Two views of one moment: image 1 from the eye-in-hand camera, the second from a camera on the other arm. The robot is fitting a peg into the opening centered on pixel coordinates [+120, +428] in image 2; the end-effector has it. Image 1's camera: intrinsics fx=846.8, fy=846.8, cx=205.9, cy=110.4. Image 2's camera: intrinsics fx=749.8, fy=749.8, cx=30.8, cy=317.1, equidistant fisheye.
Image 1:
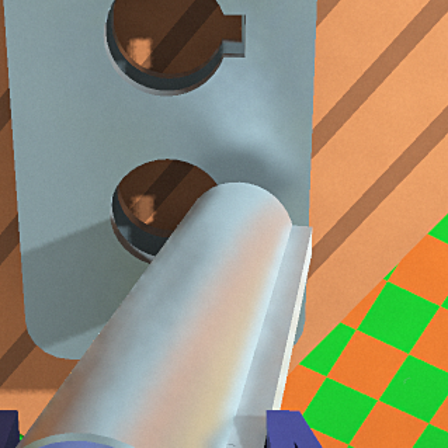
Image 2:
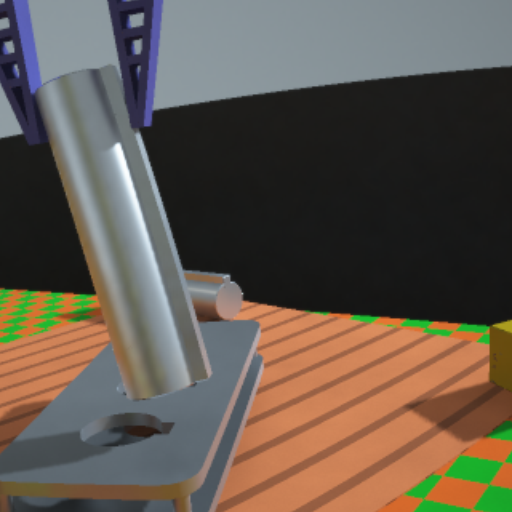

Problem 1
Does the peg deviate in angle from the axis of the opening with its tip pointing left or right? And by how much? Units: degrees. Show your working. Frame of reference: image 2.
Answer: Tip at (163, 388)
50 mm back along its center line: (116, 227)
If it were straight, that would be at (140, 223)
The difference has a component of 24.6 px left
At about 3.44 px/mm, that's 24.6 / 3.44 = 7.2 mm
Its tail end leans asin(7.2 / 50) = 8° that way, so its tip points right
Answer: 8 deg right
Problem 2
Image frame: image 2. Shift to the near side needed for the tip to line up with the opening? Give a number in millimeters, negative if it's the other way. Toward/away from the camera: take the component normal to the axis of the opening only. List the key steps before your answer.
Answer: Image 2: tip at (163, 388), opening at (120, 428)
Image 1: tip at (239, 234), opening at (168, 214)
Let g be the gap along the axis, d the offset away from image 2's camera, and s the offset to the right in image 2
s ≈ 14.8 mm
In image 2 it looks 10.0 mm out along the axis: 0.92 g + 0.38 d - 0.01 s = 10.0
In image 1 it looks 2.7 mm out along the axis: 0.4 g - 0.83 d - 0.38 s = 2.7
Solving: g = 12.7 mm, d = -3.9 mm
Answer: -3.9
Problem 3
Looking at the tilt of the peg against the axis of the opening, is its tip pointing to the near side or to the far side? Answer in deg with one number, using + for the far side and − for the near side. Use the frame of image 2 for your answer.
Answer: -10
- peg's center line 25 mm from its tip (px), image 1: (218, 278)
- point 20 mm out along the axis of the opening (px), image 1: (163, 254)
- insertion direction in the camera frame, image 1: [0.00, -0.28, 0.96]
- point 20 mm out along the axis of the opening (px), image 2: (111, 368)
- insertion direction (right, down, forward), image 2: [0.17, 0.96, 0.23]
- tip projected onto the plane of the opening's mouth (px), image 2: (168, 427)
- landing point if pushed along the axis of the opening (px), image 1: (237, 210)
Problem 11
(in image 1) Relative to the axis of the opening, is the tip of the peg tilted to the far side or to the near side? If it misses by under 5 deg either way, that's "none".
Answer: far side
